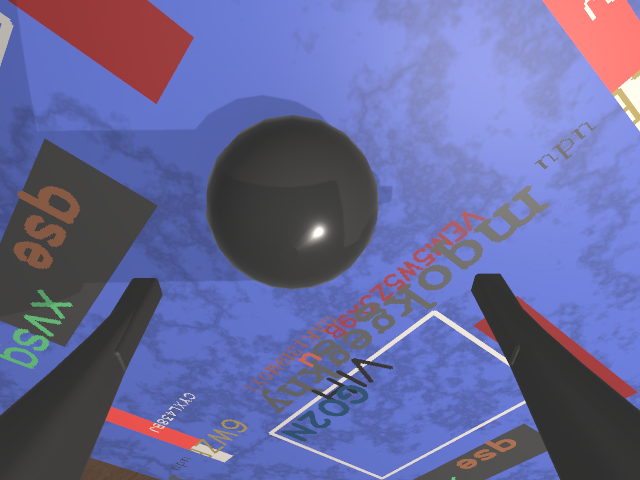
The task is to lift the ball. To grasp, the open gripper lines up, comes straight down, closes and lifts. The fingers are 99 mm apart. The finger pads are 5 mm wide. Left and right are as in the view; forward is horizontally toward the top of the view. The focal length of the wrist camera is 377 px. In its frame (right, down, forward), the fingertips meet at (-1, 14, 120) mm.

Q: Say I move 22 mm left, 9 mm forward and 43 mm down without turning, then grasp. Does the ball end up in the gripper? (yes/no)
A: yes
